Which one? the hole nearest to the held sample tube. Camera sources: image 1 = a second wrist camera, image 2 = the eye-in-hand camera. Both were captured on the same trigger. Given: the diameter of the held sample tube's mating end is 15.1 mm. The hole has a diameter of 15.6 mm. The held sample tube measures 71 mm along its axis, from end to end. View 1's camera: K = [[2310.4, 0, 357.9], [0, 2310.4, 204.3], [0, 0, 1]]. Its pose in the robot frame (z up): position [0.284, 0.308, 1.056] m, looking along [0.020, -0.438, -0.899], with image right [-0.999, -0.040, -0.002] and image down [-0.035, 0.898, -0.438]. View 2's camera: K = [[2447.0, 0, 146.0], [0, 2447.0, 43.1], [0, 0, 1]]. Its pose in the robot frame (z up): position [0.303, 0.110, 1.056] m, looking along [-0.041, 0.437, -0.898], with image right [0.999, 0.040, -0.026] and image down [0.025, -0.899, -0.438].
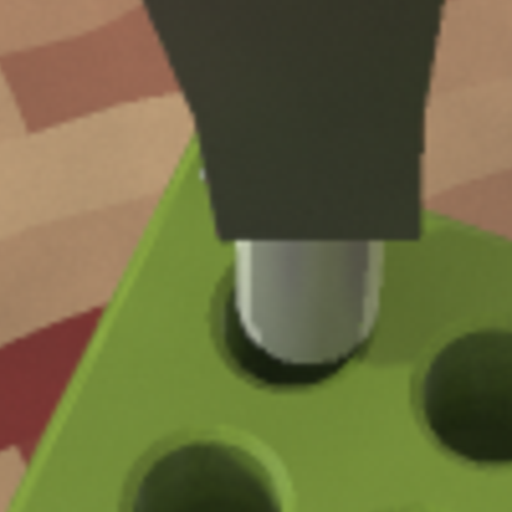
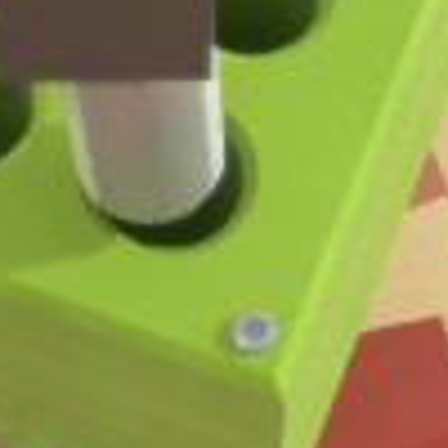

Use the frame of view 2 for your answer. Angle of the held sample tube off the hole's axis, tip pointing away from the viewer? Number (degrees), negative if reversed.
-1
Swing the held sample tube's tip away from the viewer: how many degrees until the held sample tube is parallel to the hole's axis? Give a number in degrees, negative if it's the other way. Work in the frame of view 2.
1
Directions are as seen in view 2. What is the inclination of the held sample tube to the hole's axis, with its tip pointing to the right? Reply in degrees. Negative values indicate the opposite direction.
2
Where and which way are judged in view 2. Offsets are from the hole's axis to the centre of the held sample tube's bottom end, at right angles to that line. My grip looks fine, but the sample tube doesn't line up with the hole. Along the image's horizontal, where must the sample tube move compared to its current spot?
To the right of it.
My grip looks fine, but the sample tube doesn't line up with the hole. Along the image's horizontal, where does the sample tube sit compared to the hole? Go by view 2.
To the left of it.
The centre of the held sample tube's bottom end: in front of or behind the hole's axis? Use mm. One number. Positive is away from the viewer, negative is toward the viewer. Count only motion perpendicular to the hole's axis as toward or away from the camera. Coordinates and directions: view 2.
0.2
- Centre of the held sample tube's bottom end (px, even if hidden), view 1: (308, 302)
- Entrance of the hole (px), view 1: (293, 315)
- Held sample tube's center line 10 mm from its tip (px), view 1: (309, 264)
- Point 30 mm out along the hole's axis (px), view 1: (284, 194)
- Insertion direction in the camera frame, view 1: [0.00, 0.44, 0.90]
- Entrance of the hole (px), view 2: (168, 173)
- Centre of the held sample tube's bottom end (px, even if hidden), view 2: (150, 158)
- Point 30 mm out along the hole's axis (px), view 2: (162, 46)
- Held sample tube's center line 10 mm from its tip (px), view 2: (144, 116)
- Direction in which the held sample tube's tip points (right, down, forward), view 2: [0.06, 0.45, 0.89]
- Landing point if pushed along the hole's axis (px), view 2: (151, 172)
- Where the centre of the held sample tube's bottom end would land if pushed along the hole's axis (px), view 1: (309, 316)
